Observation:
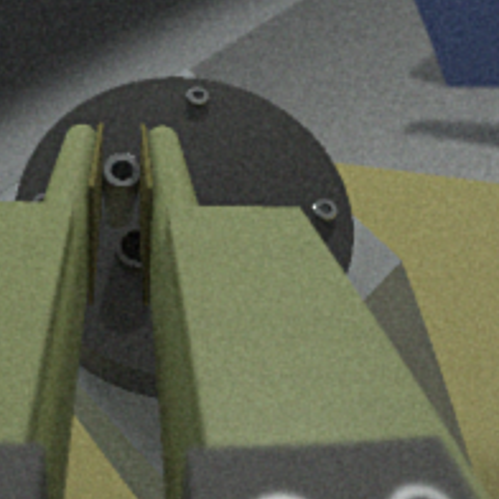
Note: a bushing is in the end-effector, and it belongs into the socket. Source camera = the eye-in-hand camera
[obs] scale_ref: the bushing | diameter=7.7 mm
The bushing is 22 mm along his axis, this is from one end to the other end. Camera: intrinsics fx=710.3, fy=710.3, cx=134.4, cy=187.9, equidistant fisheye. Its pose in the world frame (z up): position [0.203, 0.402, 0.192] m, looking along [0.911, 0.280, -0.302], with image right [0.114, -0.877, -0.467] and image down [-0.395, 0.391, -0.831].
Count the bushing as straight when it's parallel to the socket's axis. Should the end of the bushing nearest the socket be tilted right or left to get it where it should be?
right
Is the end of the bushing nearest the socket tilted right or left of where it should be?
left
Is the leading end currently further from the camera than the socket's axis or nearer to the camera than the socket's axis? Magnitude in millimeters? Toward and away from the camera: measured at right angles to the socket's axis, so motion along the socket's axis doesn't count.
3.1 mm further
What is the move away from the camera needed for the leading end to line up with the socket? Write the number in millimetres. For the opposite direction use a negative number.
-3.1
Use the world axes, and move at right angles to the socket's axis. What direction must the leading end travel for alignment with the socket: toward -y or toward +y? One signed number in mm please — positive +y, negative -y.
-3.9
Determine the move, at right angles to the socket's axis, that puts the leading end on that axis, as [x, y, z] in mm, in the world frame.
[-2.0, -3.9, -4.4]
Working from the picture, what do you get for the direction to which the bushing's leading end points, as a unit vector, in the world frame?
[0.65, 0.48, -0.59]
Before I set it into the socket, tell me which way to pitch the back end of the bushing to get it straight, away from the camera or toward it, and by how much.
Away from the camera by 6°
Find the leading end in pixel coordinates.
[116, 212]
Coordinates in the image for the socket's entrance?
[138, 245]
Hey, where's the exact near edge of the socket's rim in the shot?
[138, 261]
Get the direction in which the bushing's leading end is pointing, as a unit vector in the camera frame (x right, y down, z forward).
[-0.07, 0.42, 0.90]
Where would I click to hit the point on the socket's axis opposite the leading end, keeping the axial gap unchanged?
[140, 226]
